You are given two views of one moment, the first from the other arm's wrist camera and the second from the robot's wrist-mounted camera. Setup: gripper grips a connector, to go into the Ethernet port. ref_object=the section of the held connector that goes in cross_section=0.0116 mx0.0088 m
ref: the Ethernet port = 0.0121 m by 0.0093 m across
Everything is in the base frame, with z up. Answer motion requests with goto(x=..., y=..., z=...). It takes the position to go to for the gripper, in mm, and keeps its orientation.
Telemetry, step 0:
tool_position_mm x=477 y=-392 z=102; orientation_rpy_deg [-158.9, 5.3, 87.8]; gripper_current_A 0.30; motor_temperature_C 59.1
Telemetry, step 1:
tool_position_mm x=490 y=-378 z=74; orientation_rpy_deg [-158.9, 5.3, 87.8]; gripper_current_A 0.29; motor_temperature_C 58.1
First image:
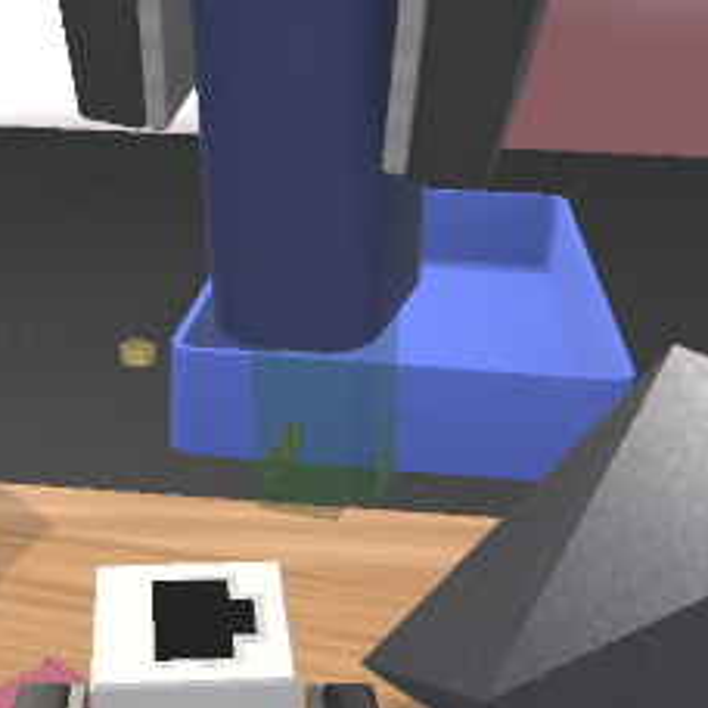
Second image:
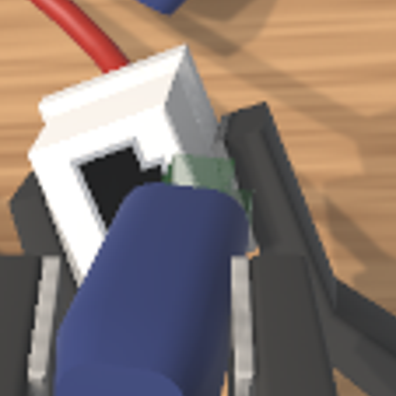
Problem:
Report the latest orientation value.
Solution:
[-158.9, 5.3, 87.8]
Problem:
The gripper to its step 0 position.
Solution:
goto(x=477, y=-392, z=102)
